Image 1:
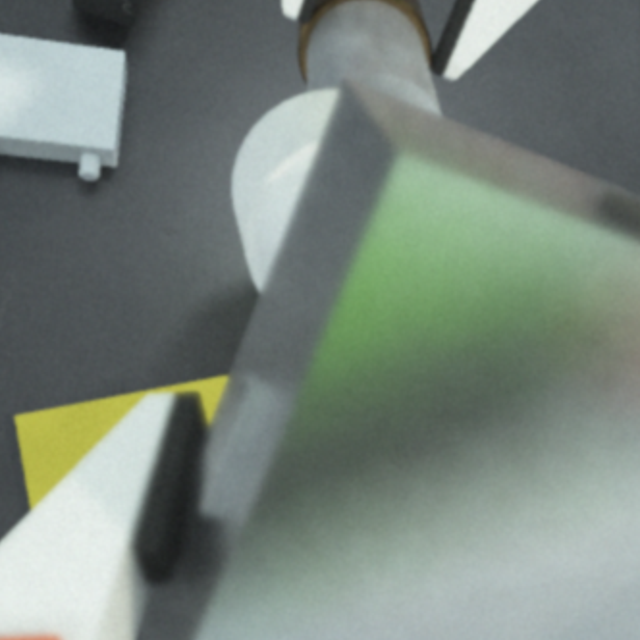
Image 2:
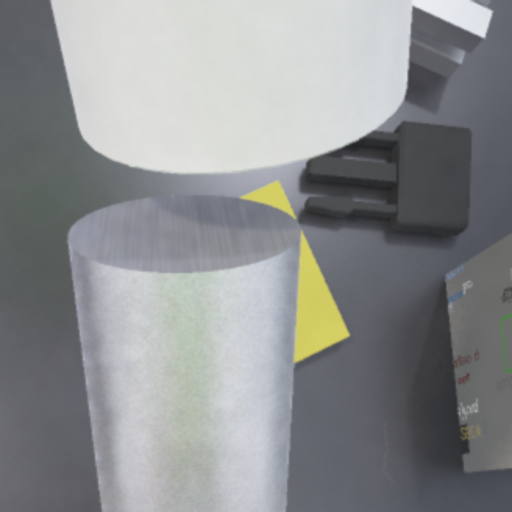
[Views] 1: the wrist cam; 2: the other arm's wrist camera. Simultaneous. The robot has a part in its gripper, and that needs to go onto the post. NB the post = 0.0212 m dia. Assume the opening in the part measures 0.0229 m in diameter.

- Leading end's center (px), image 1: [333, 187]
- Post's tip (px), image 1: [377, 141]
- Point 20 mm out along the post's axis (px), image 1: [385, 200]
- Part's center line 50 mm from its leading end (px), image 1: [413, 347]
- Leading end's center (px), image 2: [239, 101]
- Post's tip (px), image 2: [184, 229]
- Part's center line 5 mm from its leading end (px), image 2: [234, 37]
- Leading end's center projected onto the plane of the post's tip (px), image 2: [238, 208]
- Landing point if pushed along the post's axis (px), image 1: [331, 161]

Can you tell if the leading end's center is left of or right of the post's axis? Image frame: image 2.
Right

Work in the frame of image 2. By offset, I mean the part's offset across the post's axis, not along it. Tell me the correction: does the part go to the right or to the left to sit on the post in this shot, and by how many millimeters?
To the left, 5.1 millimeters

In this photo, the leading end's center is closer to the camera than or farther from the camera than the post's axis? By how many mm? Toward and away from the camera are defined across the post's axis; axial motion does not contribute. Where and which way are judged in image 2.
Farther, 5.8 mm

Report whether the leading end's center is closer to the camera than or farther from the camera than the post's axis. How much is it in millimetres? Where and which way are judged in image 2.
Farther, 5.8 mm

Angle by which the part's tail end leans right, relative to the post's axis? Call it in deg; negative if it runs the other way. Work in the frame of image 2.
-5

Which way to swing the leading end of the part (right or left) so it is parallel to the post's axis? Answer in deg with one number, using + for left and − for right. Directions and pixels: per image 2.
5

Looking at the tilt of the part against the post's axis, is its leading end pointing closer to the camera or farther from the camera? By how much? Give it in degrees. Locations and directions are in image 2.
Farther, 9°
